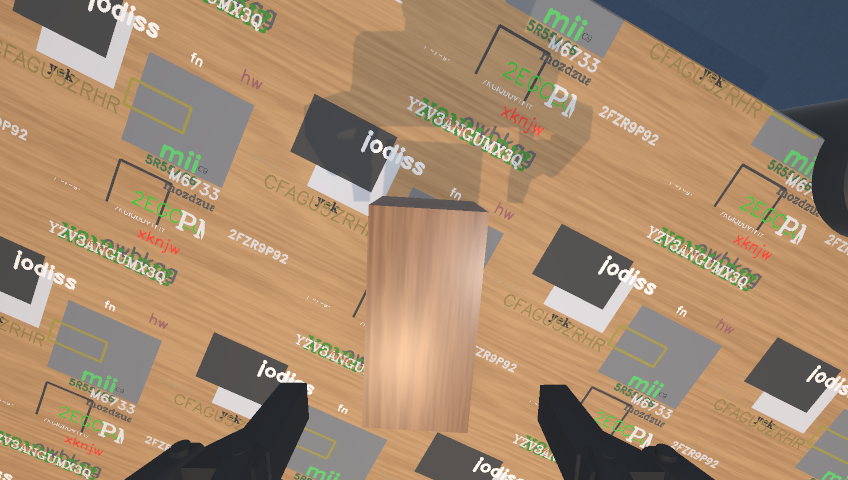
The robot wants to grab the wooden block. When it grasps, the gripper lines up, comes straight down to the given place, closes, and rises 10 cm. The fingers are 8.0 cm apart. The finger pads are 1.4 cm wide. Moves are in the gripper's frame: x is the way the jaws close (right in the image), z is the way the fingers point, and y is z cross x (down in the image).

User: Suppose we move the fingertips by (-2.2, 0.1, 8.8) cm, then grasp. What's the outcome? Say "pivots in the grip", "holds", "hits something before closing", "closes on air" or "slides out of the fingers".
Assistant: hits something before closing

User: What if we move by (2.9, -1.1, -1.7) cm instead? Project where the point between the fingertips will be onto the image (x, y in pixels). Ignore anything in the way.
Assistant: (523, 406)

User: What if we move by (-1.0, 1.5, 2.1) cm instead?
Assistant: (398, 400)
